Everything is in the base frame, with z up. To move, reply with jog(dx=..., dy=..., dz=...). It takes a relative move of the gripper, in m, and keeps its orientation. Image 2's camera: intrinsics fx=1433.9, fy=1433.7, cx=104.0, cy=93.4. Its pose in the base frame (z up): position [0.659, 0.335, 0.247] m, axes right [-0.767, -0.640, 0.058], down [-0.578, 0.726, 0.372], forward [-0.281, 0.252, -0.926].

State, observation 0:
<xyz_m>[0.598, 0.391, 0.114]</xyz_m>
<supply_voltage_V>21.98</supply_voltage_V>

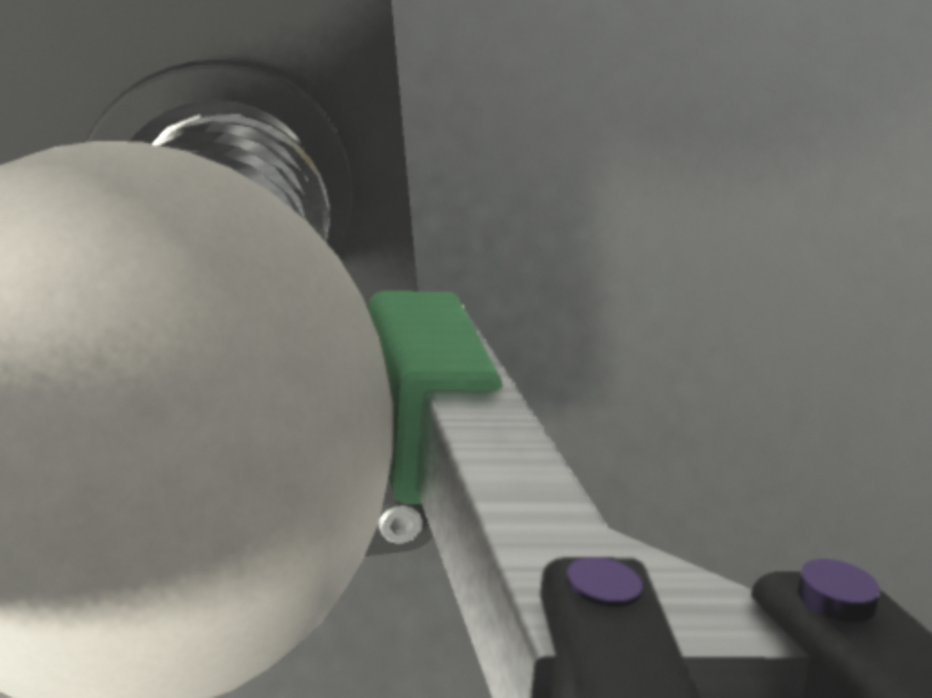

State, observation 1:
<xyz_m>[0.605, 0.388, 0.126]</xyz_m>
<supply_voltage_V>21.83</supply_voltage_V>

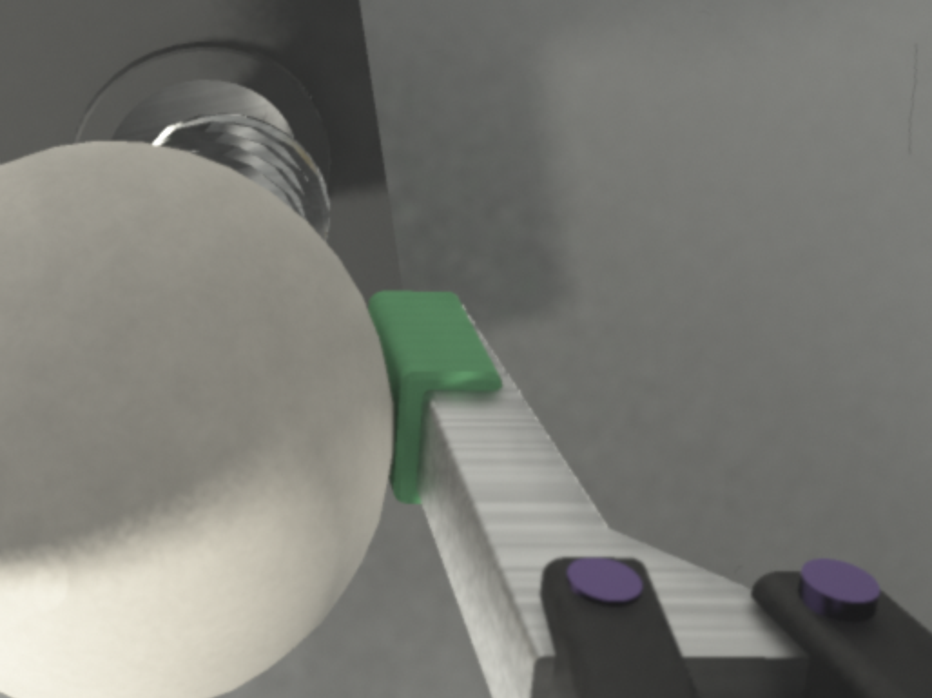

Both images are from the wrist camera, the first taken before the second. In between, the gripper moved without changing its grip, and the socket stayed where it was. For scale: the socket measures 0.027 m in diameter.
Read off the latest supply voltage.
21.83 V
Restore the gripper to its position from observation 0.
jog(dx=-0.007, dy=0.003, dz=-0.012)
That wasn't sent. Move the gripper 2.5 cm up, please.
jog(dx=0.000, dy=0.000, dz=0.025)
